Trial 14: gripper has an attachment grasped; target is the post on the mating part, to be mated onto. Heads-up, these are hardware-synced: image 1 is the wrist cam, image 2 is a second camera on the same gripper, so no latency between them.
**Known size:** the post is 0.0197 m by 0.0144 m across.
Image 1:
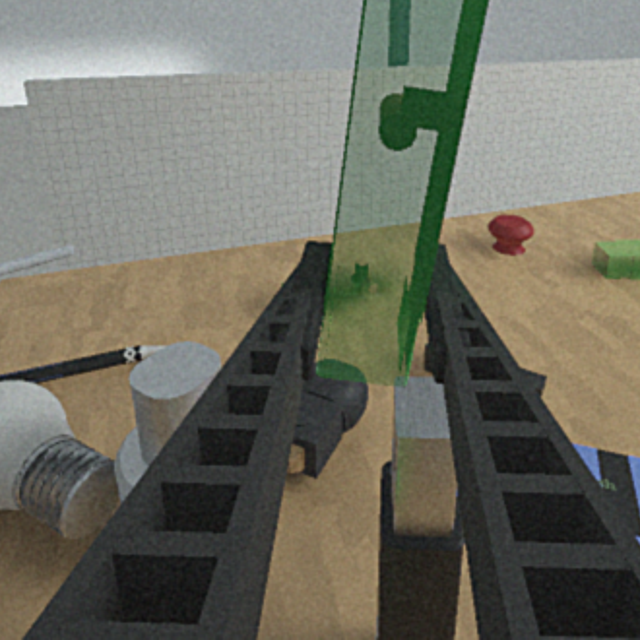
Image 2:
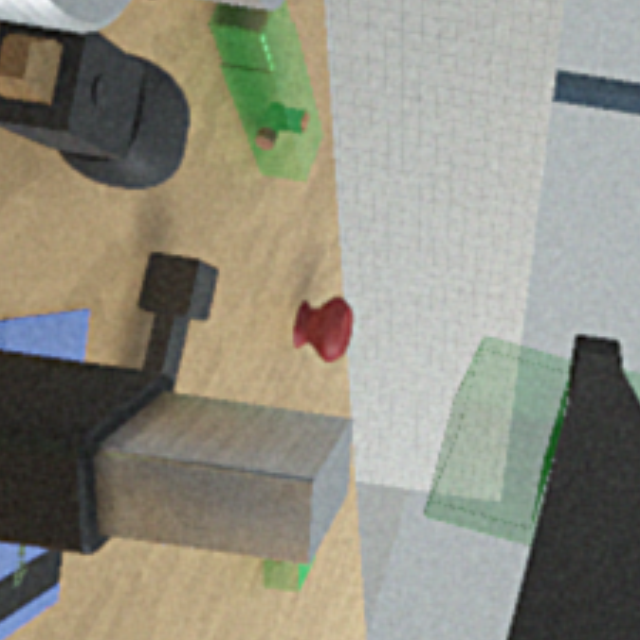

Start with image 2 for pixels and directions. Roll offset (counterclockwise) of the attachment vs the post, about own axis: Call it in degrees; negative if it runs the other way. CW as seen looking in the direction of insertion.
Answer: 0
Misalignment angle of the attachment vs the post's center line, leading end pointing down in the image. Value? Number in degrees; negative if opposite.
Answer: -7
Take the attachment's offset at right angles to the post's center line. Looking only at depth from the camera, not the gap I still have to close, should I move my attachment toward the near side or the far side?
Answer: Toward the far side.
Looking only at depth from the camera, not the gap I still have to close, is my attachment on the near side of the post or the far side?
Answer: It's on the near side.
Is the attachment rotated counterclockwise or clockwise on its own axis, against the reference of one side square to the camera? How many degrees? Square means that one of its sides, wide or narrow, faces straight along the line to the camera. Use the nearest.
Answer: 28° counterclockwise
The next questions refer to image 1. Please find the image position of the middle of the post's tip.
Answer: [425, 405]
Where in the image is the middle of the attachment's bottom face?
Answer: [363, 344]
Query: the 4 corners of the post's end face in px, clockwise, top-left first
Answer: [394, 376], [450, 377], [462, 438], [396, 437]
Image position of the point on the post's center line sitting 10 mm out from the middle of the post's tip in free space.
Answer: [427, 370]
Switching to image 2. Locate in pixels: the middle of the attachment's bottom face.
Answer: [455, 419]
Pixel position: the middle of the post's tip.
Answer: [332, 487]
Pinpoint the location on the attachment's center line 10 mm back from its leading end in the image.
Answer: [522, 438]
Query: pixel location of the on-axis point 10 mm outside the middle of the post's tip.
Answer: [398, 497]
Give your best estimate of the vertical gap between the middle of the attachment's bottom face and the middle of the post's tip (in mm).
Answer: 17
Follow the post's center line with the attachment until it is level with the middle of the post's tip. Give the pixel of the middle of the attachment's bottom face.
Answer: [335, 402]
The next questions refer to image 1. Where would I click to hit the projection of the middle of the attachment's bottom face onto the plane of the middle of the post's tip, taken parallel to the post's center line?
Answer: [362, 407]
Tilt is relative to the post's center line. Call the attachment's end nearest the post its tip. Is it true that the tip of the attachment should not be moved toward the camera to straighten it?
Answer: No
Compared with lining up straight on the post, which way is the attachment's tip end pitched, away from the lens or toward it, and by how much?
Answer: Away from the lens, 2°
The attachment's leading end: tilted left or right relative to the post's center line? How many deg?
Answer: 7° left
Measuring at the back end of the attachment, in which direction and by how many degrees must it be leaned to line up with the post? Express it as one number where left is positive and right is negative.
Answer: +7°
